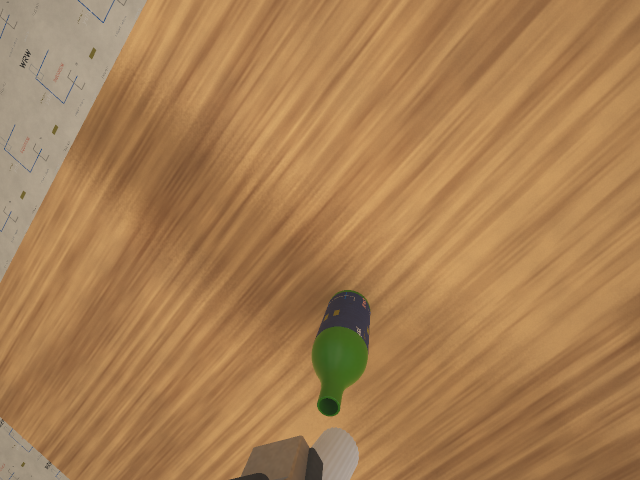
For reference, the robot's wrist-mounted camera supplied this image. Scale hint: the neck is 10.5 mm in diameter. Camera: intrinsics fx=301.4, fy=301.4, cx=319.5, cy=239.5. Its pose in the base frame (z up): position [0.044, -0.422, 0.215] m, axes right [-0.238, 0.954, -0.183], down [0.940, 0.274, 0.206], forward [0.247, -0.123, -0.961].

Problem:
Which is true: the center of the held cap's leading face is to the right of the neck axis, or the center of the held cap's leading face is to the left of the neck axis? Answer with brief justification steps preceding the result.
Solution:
Leading end at (338, 450), neck at (328, 406)
Gap along the axis ≈ 23.8 mm
Pushed straight on, it lands at (345, 402)
Its miss has a component of 15.8 px to the right
Scale that way ≈ 2.3 px/mm
Offset = 15.8 / 2.3 = 6.9 mm
So: right
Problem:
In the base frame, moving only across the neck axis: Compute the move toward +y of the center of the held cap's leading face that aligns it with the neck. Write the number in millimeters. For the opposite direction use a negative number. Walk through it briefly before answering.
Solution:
Move to the right ≈ -6.9 mm, along [-0.11, 0.99, 0.00]
Move further from the camera ≈ 4.2 mm, along [0.99, 0.11, 0.00]
y: -6.9 × 0.99 + 4.2 × 0.11 = -6.4 mm
So: -6.4
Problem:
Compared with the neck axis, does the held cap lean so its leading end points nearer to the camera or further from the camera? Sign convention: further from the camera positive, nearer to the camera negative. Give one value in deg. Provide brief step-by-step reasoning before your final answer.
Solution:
Leading end at (338, 450)
10 mm back along its center line: (327, 466)
If it were straight, that would be at (334, 476)
The difference has a component of 5.7 px nearer to the camera
At about 2.41 px/mm, that's 5.7 / 2.41 = 2.4 mm
Its tail end leans asin(2.4 / 10) = 14° that way, so its leading end points further from the camera
So: 14
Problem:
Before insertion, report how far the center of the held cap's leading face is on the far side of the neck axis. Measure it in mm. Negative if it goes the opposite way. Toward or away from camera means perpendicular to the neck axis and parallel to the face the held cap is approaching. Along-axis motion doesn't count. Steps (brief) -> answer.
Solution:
Leading end at (338, 450), neck at (328, 406)
Gap along the axis ≈ 23.8 mm
Pushed straight on, it lands at (345, 402)
Its miss has a component of 8.1 px nearer to the camera
Scale that way ≈ 1.92 px/mm
Offset = 8.1 / 1.92 = 4.2 mm
So: -4.2
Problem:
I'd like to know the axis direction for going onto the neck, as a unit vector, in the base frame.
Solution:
[0.00, 0.00, -1.00]
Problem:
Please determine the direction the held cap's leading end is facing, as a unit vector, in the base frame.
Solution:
[0.21, 0.30, -0.93]
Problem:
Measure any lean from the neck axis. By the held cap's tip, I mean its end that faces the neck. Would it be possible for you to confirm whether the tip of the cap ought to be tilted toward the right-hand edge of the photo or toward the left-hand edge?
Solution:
It ought to be tilted toward the left-hand edge.
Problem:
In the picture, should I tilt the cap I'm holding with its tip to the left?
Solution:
Yes
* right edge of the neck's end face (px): (340, 409)
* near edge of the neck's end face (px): (330, 396)
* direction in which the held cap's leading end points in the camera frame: [0.41, 0.08, 0.91]
